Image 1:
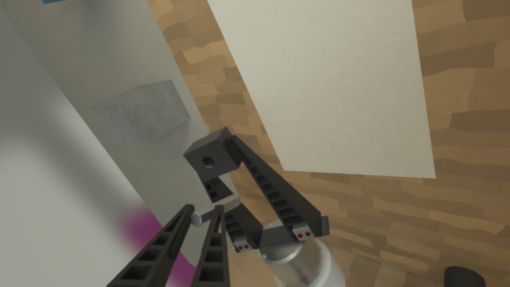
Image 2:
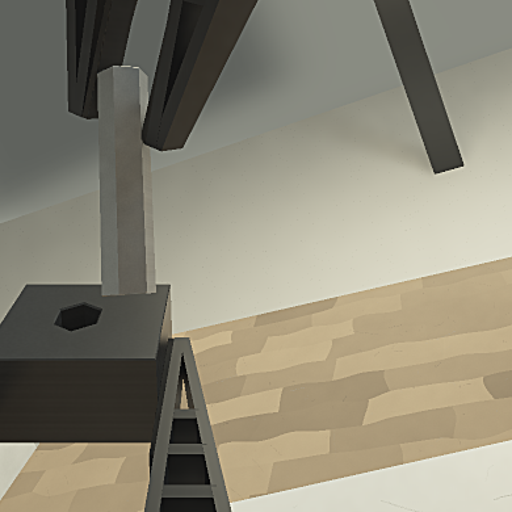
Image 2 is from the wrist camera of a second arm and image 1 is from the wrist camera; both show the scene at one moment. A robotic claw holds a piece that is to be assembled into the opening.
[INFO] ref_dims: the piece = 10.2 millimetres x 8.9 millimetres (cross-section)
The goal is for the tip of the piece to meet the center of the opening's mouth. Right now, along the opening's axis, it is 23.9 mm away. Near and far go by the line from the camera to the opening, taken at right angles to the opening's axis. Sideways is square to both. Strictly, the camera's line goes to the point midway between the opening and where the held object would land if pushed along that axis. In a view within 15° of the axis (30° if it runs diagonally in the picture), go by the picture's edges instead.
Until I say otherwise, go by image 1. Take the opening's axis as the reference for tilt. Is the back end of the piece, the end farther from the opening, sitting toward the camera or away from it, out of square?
Toward the camera
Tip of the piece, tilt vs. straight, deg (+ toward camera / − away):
-14°
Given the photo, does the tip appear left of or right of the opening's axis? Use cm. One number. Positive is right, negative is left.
3.51
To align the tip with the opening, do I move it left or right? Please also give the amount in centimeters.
left, 3.51 cm
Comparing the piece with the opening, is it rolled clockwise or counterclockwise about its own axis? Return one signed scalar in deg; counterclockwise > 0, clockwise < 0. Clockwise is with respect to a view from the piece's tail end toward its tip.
-10
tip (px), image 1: (236, 199)
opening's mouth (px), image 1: (208, 161)
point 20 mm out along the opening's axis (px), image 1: (198, 176)
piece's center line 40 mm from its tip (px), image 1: (200, 217)
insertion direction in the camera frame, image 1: [0.21, -0.50, 0.84]
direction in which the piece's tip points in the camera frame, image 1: [0.50, -0.06, 0.87]
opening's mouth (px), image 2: (77, 316)
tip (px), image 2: (129, 294)
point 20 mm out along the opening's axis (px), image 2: (71, 243)
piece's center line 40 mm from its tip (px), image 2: (123, 93)
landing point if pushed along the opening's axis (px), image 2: (135, 399)
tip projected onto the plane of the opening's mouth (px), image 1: (243, 180)
